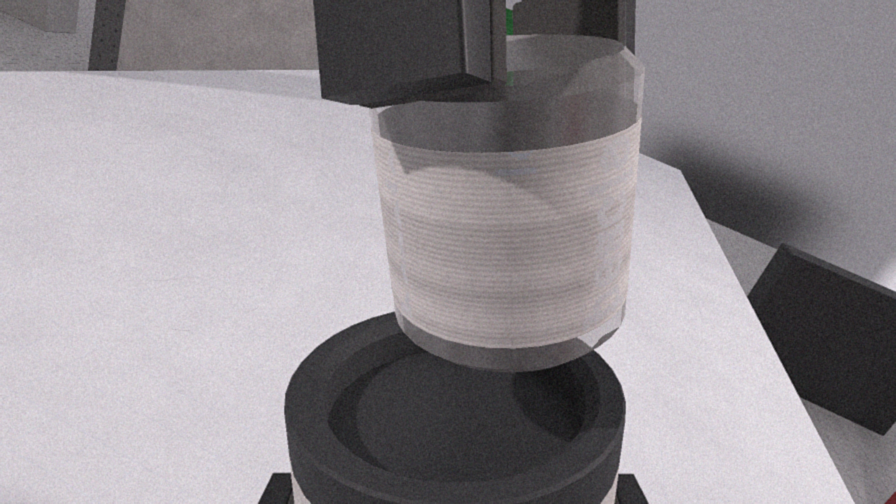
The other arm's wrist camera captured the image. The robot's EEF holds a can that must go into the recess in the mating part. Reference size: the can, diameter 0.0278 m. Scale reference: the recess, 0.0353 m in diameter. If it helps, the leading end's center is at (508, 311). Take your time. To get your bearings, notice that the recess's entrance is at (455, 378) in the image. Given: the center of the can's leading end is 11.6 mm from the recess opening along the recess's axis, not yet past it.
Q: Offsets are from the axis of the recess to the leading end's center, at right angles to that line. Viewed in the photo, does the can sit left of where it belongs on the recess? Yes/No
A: No
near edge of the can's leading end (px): (512, 372)
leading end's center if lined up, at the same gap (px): (455, 301)
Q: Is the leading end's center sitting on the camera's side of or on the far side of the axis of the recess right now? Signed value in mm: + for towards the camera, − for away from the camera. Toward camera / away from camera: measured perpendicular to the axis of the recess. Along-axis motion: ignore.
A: +2.2
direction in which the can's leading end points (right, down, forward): [0.07, 0.89, 0.45]
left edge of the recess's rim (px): (327, 373)
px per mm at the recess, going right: 7.4
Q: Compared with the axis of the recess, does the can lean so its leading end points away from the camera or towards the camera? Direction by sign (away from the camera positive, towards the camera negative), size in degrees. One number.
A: +6
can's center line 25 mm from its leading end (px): (503, 110)
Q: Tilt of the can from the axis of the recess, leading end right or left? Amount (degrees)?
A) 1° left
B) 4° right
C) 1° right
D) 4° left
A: B
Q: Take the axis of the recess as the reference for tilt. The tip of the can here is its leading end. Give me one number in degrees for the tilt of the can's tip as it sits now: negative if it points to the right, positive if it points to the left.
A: -4°
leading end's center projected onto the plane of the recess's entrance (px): (504, 389)
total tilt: 7°
